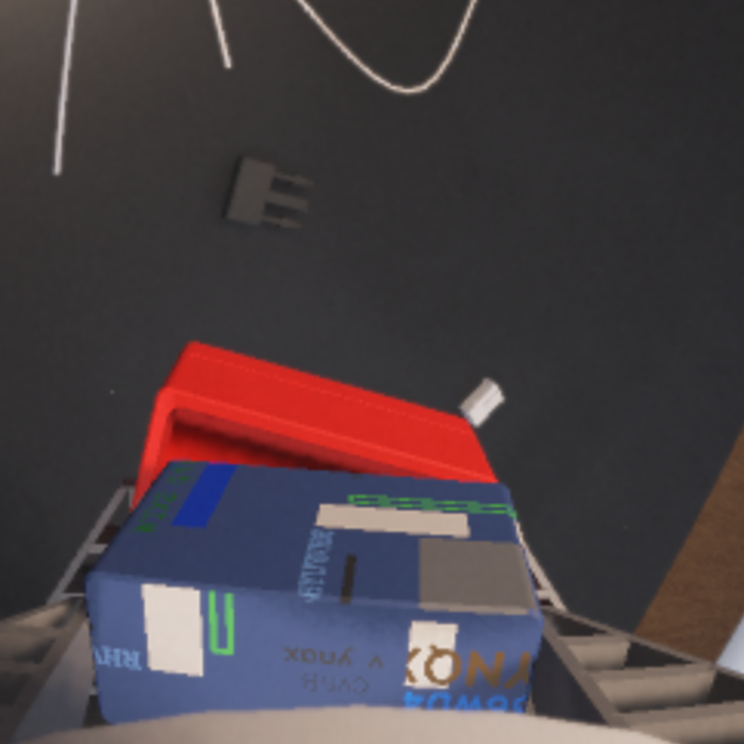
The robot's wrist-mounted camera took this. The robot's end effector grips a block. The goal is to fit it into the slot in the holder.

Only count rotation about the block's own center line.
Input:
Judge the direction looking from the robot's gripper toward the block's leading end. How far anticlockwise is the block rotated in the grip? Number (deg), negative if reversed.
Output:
0
